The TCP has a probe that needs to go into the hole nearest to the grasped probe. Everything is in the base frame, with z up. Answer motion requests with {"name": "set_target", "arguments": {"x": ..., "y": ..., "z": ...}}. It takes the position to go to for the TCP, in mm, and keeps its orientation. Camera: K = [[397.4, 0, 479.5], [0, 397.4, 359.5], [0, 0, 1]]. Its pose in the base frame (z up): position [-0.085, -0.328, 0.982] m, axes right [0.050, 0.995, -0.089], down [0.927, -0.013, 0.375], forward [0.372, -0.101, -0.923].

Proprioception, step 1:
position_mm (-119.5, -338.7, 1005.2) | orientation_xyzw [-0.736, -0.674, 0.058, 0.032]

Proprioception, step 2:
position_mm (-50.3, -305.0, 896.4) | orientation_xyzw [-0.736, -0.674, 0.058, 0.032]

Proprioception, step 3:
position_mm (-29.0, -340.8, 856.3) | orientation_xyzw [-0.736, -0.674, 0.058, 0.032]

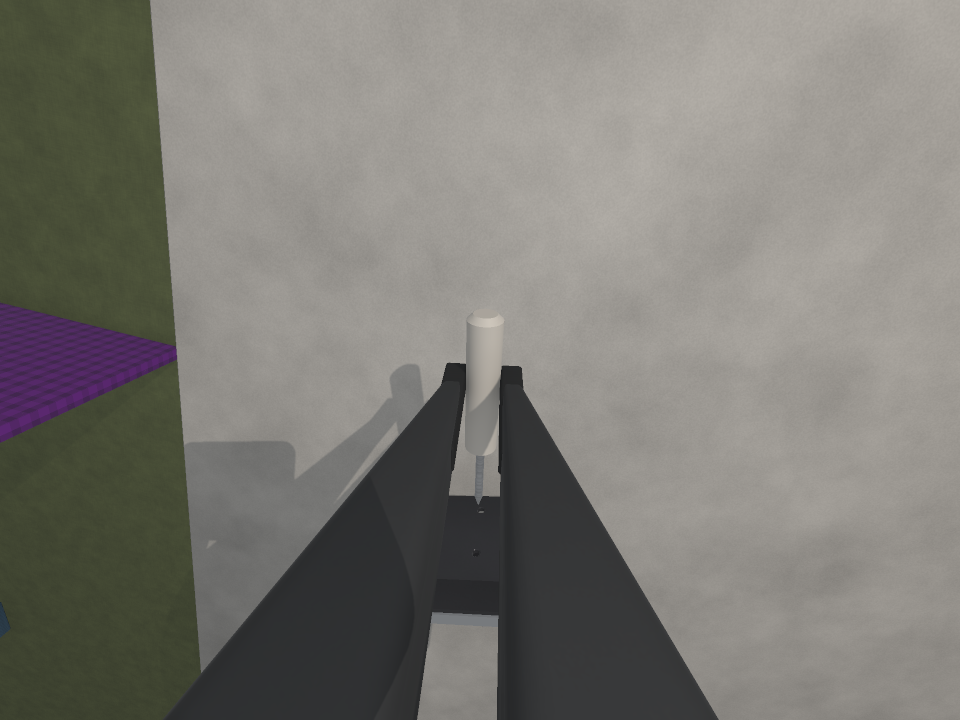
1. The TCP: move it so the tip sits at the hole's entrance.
{"name": "set_target", "arguments": {"x": 1.5, "y": -343.7, "z": 853.3}}
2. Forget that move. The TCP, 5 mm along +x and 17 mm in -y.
{"name": "set_target", "arguments": {"x": -24.0, "y": -357.8, "z": 856.3}}
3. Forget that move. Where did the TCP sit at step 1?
(-119.5, -338.7, 1005.2)
